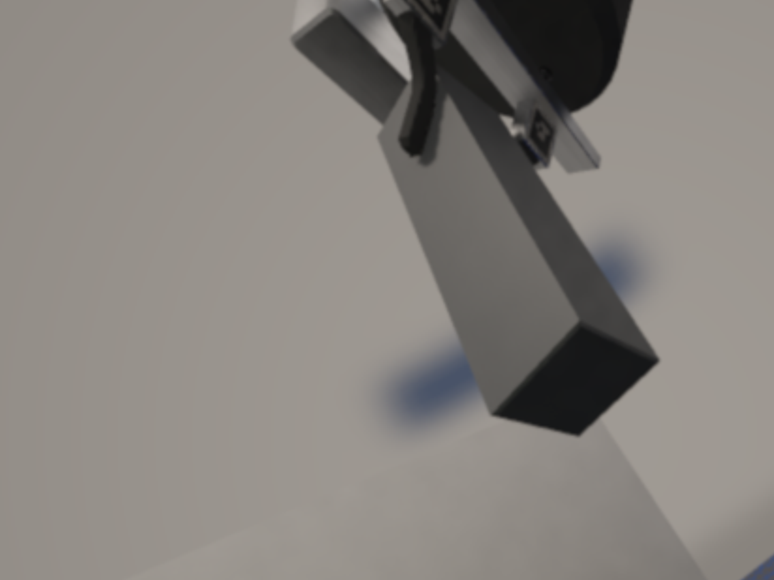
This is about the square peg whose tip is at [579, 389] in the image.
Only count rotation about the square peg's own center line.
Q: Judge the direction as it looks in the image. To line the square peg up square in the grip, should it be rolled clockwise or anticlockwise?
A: clockwise

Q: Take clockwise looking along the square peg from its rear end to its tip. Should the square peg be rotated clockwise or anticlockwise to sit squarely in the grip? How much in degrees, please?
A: 10° anticlockwise
